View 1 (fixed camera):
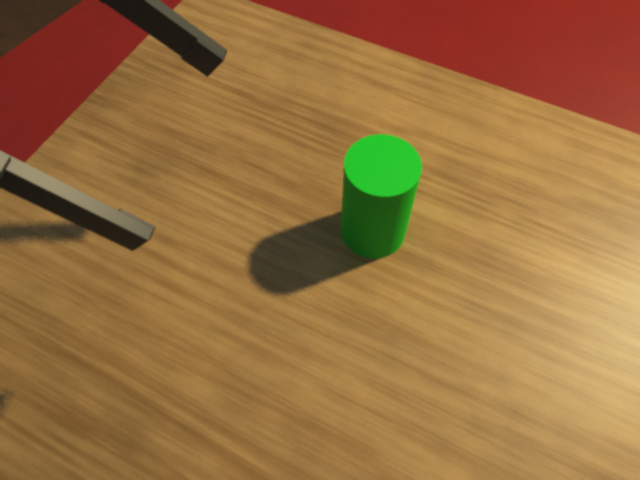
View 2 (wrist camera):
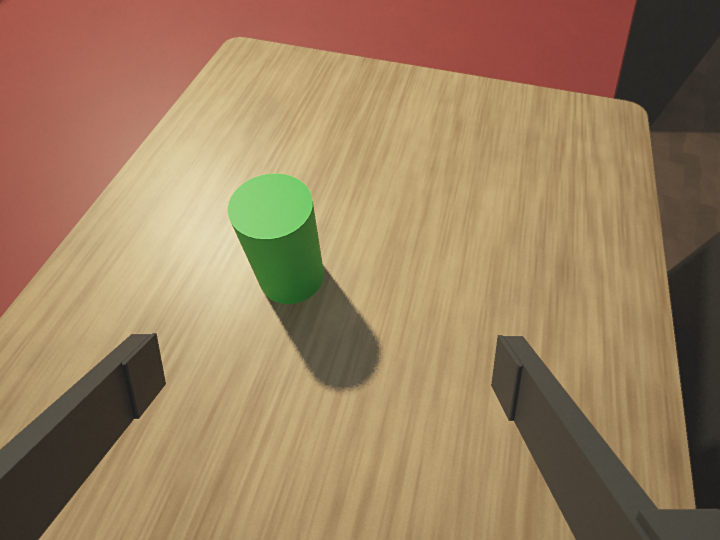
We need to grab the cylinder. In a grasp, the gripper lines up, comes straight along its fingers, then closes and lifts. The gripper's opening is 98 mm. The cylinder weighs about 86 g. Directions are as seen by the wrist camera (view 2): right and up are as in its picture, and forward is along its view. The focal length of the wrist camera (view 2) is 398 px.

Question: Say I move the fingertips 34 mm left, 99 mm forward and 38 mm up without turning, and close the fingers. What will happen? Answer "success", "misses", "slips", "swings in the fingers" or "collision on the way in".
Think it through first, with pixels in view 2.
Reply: Open fingertips: (189, 247) and (369, 248)
Their height above the table: 42 mm
Way in: clear.
The fingers overlap it by 24 mm from their tips.
Width at the pads: 40 mm
Once gripped, the pads press on it about 5° from head-on.
Weight: about 86 g
Center of mass: (282, 244)
The pads can hold that.
Answer: success
